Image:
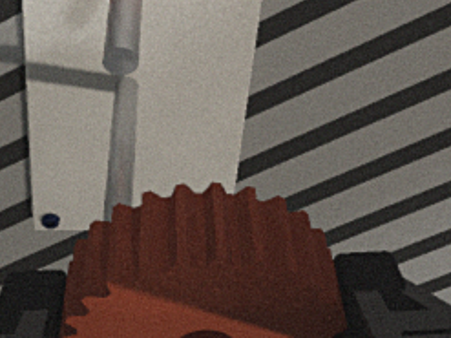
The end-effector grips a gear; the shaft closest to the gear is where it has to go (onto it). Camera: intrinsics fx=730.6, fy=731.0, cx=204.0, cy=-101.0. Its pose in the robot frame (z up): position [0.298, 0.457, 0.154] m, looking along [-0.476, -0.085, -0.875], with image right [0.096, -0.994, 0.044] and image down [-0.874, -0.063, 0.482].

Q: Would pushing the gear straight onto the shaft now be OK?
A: No. Shift the gear 12 mm to the left and 2 mm away from the viewer. Then guide it straight on.

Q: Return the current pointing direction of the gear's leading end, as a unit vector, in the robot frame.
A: [0.00, 0.00, -1.00]

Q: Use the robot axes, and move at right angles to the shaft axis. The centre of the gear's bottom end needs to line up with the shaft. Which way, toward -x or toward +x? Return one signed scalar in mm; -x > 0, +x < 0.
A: 3

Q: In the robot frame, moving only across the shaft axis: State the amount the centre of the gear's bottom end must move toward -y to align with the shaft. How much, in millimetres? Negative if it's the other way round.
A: -12

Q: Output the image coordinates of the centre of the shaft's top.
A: [120, 61]

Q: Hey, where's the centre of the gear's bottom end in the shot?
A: [201, 272]

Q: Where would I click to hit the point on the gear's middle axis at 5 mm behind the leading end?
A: [202, 312]

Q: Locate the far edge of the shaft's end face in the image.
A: [120, 75]

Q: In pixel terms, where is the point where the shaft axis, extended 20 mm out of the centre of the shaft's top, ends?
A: [113, 152]

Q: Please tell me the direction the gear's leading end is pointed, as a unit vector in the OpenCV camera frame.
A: [-0.04, -0.48, 0.88]

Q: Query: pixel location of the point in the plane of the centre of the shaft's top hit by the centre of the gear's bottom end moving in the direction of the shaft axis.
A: [191, 51]

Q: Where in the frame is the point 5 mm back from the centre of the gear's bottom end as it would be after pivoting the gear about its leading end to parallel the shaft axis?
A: [202, 312]
